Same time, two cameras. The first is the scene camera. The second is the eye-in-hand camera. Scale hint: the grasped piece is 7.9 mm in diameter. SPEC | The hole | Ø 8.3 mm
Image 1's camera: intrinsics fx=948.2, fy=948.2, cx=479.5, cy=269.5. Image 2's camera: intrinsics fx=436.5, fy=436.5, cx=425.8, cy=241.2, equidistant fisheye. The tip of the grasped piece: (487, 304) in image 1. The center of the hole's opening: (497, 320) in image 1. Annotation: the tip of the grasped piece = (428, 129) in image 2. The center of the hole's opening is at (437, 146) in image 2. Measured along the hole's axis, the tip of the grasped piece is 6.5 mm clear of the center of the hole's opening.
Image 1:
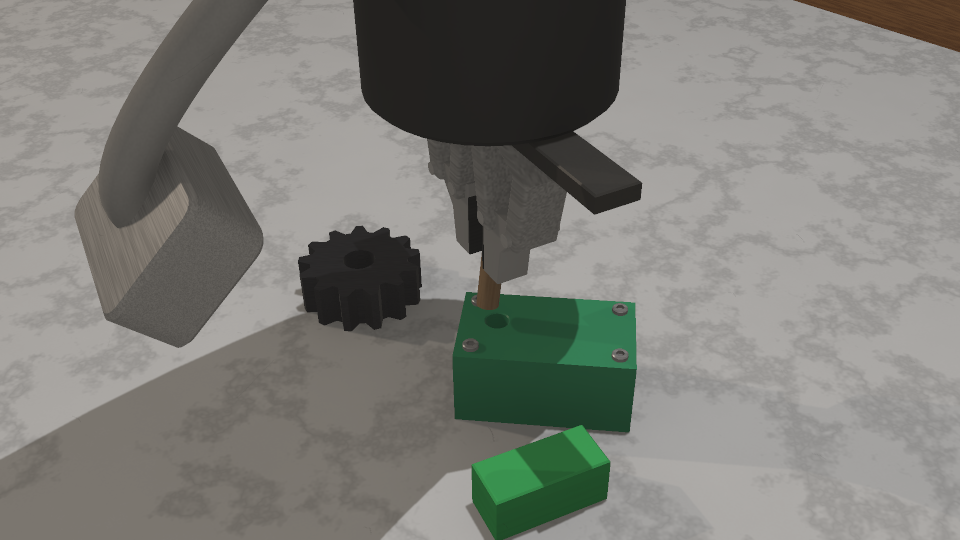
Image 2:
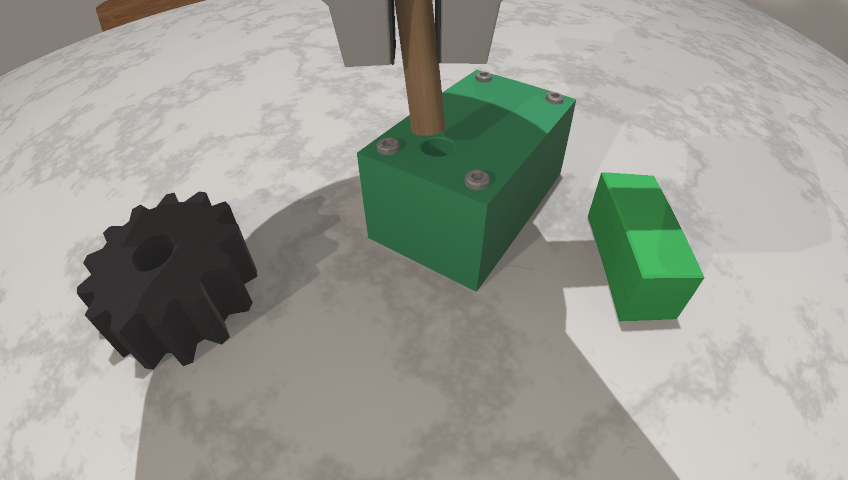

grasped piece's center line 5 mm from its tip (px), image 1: (488, 291)
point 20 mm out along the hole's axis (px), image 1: (497, 274)
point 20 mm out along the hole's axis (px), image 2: (438, 71)
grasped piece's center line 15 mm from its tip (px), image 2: (421, 67)
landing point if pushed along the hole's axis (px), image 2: (428, 152)
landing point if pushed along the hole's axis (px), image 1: (487, 318)
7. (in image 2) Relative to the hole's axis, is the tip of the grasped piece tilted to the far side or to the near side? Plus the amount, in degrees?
10 degrees to the near side
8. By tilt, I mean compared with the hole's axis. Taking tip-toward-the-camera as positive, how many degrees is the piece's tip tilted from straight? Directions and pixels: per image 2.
10 degrees
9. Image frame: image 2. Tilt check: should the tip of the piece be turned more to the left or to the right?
left
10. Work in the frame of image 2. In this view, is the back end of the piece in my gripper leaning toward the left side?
Yes
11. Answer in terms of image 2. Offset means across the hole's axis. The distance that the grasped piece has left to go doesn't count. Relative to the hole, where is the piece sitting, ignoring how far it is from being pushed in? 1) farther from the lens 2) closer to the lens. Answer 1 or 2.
2
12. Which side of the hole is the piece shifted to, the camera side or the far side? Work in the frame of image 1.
The far side, 0.8 mm.
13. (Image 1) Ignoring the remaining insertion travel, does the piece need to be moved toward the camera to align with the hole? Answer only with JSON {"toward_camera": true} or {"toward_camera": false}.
{"toward_camera": true}
